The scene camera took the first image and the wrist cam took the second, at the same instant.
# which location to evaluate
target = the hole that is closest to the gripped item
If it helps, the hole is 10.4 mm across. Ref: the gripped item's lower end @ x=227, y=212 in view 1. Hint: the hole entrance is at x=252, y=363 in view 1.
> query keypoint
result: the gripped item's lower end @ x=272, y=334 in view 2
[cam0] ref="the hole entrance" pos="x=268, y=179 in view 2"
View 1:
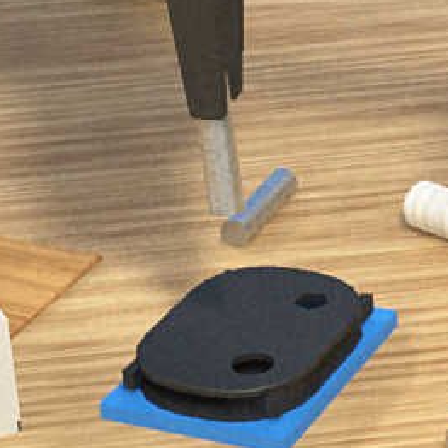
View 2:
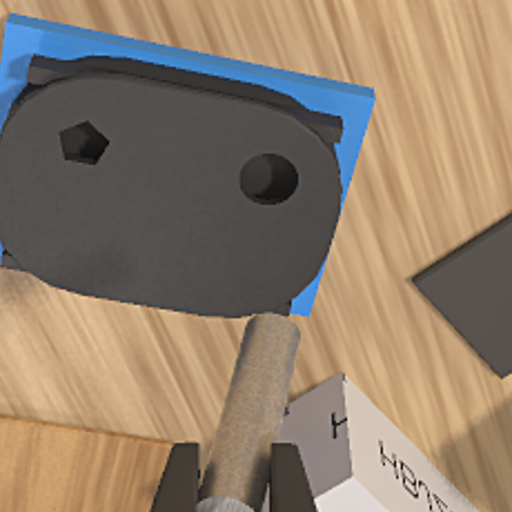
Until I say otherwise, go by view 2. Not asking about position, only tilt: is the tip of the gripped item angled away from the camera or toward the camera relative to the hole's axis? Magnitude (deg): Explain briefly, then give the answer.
If it were straight, the gripped item would be seen about 38° from end-on
It's seen about 45° from end-on
Its tail end leans 45 - 38 = 7° away from the camera, so its tip points toward the camera
=> 7° toward
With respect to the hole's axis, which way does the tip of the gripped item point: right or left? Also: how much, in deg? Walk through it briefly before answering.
Tip at x=272, y=334
30 mm back along its center line: x=231, y=499
If it were straight, that would be at x=276, y=483
The difference has a component of 45.9 px left
At about 8.03 px/mm, that's 45.9 / 8.03 = 5.7 mm
Its tail end leans asin(5.7 / 30) = 11° that way, so its tip points right
=> 11° right
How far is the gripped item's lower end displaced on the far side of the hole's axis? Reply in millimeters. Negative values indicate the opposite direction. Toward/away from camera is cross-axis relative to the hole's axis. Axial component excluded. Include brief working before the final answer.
View 2: tip at x=272, y=334, hole at x=268, y=179
View 1: tip at x=227, y=212, hole at x=252, y=363
Let g be the gap along the axis, d the offset away from view 2's camera, and s the offset to the right in view 2
s ≈ 0.1 mm
In view 2 it looks 22.6 mm out along the axis: 0.5 g + 0.86 d = 22.6
In view 1 it looks 35.1 mm out along the axis: 0.87 g + 0.13 d - 0.48 s = 35.1
Solving: g = 39.9 mm, d = 3.1 mm
=> 3.1
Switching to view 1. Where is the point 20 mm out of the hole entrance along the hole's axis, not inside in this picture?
x=246, y=289
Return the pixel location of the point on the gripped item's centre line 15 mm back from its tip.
x=218, y=148
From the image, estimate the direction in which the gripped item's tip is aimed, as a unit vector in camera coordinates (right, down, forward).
[0.11, 0.96, 0.25]
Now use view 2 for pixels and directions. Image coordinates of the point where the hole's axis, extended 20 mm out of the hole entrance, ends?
x=270, y=242
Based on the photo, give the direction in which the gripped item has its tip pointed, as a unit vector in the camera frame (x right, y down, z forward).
[0.15, -0.58, 0.80]
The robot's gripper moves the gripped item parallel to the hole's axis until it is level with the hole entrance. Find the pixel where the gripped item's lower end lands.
x=269, y=193
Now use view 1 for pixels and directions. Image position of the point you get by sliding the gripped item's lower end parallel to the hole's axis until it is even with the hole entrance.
x=240, y=363
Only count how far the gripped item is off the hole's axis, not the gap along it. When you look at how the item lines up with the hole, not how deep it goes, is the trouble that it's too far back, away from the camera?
Yes
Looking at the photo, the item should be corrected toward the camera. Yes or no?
Yes
